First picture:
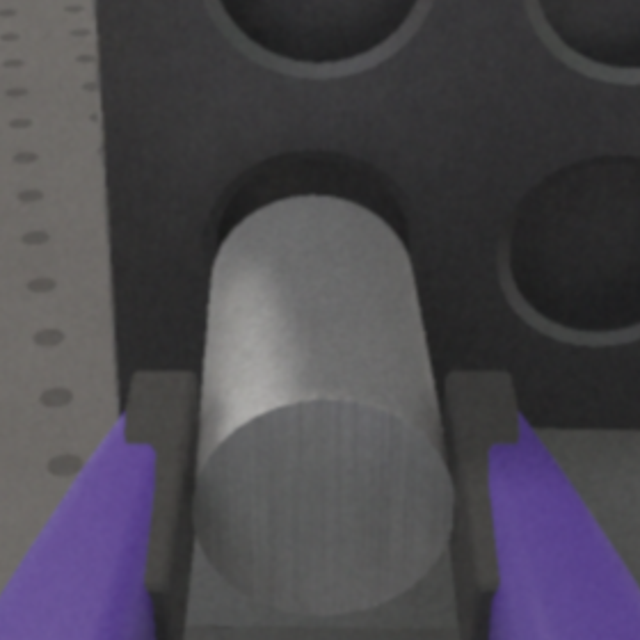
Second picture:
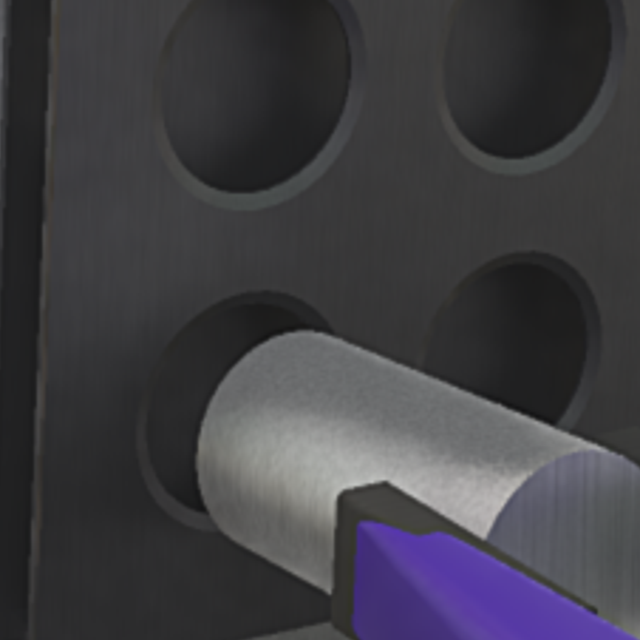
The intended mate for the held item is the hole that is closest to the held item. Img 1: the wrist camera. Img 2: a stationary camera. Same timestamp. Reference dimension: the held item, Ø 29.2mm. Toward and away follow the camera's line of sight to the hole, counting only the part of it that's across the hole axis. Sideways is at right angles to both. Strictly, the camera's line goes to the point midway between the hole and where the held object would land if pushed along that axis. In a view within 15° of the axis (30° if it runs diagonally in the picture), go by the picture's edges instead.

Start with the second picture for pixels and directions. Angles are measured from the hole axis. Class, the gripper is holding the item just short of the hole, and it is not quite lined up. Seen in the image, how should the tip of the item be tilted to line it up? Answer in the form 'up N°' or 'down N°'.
up 4°
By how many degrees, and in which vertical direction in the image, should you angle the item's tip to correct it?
4° up
